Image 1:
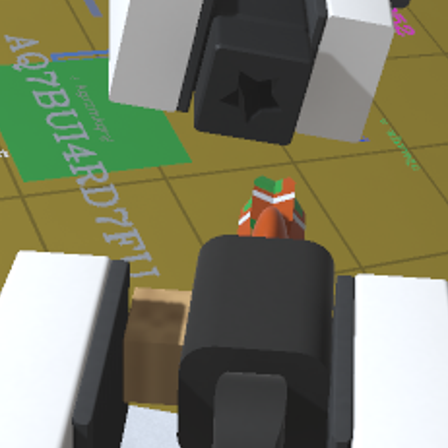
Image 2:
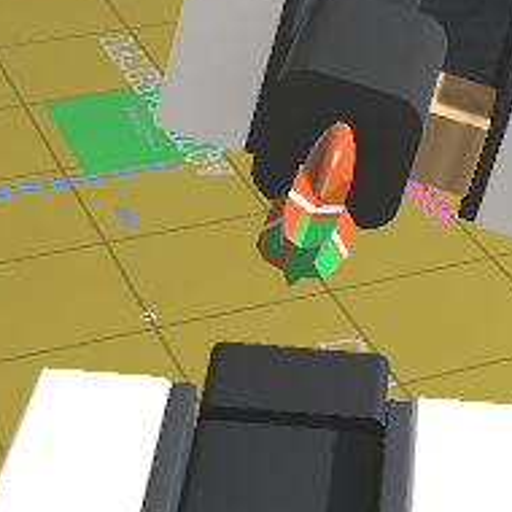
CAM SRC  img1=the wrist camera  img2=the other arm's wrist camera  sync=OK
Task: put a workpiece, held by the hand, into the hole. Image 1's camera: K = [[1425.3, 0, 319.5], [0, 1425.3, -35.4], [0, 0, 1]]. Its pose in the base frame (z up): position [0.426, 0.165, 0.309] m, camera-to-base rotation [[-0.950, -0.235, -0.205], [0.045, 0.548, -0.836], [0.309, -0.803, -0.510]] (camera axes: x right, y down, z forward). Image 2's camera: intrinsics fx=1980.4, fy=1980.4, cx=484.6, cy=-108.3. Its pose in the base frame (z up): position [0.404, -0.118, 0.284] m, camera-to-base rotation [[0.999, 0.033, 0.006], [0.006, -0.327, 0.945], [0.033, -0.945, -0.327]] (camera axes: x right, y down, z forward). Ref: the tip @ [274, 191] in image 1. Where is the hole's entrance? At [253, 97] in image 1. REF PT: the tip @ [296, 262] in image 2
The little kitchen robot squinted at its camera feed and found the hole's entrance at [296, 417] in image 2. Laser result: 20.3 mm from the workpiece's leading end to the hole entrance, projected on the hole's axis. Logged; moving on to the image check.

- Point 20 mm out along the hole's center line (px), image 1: [259, 187]
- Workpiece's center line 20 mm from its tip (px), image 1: [263, 300]
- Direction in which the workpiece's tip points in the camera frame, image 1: [0.03, -0.45, 0.89]
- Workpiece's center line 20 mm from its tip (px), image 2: [338, 144]
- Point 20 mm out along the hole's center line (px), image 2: [318, 265]
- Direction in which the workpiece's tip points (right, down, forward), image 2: [-0.12, 0.40, -0.91]
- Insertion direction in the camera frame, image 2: [-0.01, 0.42, -0.91]
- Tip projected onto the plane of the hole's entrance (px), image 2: [271, 416]
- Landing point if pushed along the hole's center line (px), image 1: [267, 100]
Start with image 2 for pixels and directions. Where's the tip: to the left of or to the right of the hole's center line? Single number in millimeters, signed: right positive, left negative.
-2.0
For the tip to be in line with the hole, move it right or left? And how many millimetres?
Right, 2.0 mm
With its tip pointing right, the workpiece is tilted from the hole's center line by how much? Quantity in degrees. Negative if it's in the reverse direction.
-6.3
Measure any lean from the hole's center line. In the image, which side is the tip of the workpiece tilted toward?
Left
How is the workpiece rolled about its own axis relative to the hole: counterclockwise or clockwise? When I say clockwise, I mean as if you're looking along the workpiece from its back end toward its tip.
Counterclockwise
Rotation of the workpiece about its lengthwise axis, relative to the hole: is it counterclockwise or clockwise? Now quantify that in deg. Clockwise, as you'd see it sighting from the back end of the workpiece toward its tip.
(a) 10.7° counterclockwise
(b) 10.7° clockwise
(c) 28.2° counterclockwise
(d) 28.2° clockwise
a
